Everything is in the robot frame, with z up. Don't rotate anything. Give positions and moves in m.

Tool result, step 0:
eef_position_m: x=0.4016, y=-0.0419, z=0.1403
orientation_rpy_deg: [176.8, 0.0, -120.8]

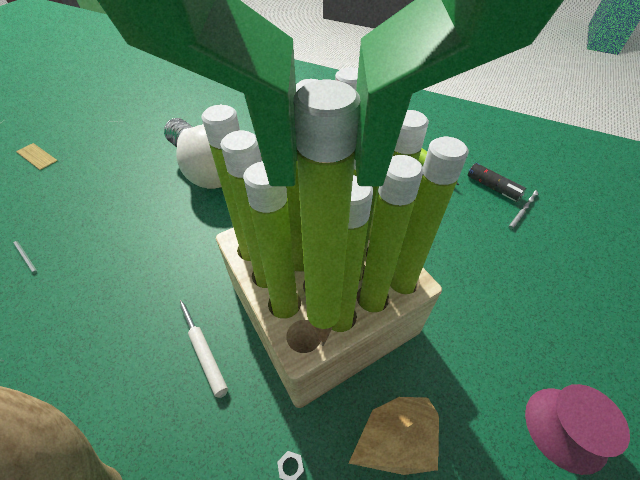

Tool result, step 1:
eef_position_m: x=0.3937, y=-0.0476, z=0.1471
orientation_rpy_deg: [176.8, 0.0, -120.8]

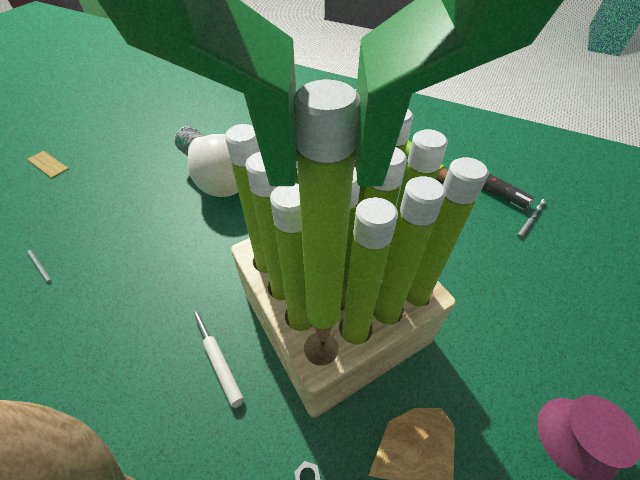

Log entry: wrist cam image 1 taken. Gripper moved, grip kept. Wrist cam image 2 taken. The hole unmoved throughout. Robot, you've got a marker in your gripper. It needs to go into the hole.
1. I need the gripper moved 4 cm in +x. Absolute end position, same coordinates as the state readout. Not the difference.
x=0.4337, y=-0.0476, z=0.1471
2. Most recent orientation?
[176.8, 0.0, -120.8]
